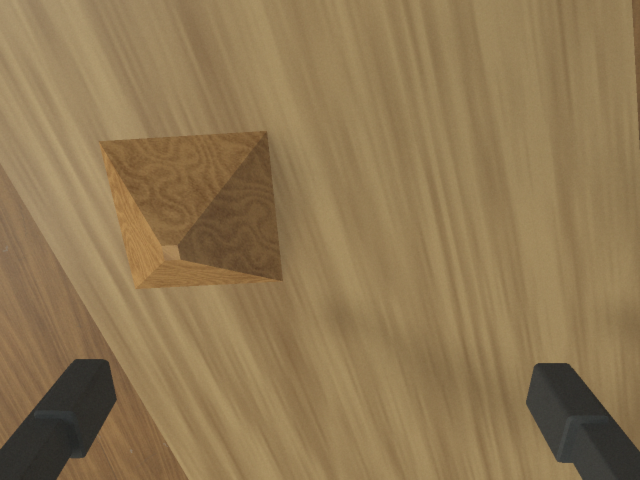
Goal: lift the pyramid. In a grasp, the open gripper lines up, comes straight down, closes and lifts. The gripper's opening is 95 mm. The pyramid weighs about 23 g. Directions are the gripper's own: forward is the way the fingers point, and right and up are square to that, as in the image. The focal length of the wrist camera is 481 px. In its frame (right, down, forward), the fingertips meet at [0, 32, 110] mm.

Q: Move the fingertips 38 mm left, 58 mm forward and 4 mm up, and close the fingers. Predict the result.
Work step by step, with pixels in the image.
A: Open fingertips: [68, 253] and [350, 255]
Their height above the table: 18 mm
Way in: clear.
The fingers overlap it by 14 mm from their tips.
They meet a corner or a slope.
That's too steep for friction to hold.
Answer: It slips out of the fingers as they lift.
